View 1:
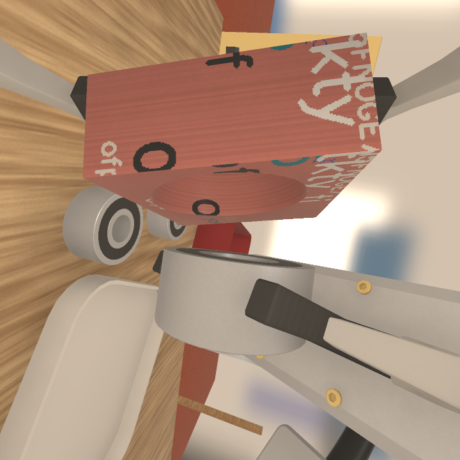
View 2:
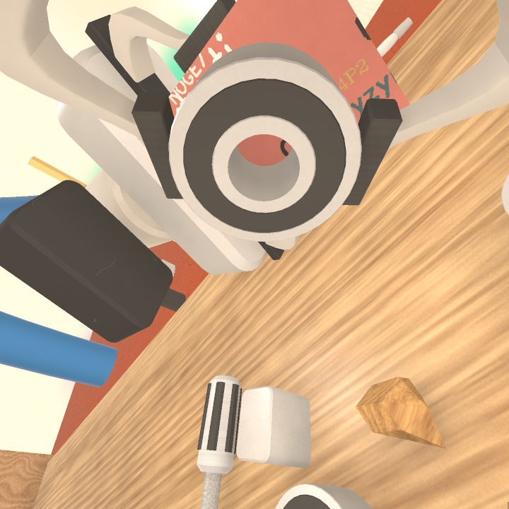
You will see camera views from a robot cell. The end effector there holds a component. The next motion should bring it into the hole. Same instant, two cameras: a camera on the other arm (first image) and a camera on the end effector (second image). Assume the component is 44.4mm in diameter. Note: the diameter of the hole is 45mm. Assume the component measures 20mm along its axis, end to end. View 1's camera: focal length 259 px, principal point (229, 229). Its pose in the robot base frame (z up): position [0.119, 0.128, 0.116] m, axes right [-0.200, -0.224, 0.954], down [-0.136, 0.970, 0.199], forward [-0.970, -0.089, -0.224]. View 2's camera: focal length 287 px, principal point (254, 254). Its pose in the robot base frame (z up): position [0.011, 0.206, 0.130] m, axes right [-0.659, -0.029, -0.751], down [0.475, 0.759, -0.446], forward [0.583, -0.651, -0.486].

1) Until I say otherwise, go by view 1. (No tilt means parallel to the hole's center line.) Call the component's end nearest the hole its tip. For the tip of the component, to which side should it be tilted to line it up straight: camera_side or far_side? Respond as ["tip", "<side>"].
["tip", "far_side"]

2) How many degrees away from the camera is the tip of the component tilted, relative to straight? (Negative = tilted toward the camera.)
-6°

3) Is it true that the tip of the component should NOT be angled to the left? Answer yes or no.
no

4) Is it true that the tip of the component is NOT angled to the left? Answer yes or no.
yes

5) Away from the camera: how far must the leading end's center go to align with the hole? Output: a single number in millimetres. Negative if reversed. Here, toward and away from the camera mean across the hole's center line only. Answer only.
-4.7

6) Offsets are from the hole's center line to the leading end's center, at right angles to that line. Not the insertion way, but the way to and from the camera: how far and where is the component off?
4.7 mm too far from the camera

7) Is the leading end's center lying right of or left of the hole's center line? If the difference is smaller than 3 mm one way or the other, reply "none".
none

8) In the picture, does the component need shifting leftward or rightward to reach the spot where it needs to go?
It needs shifting leftward.

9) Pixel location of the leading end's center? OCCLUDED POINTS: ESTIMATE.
(238, 256)

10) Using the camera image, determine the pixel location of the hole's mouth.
(229, 200)

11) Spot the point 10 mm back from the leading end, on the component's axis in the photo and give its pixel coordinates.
(234, 289)

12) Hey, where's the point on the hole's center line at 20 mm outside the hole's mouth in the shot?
(232, 268)

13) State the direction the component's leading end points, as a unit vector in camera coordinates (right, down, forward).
[0.13, -0.99, 0.03]

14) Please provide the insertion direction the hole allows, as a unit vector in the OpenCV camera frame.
[-0.04, -0.99, 0.15]

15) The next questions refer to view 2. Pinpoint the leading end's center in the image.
(264, 138)

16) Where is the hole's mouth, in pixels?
(267, 136)

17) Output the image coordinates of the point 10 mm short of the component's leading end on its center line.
(264, 153)

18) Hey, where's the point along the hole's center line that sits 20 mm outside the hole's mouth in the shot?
(253, 157)

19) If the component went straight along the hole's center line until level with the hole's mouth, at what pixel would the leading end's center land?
(274, 122)

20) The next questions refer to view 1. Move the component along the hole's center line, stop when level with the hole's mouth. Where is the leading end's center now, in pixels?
(236, 203)

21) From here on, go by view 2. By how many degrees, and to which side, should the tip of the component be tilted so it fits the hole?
11° to the right

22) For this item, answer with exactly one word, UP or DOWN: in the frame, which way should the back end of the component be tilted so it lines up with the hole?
UP
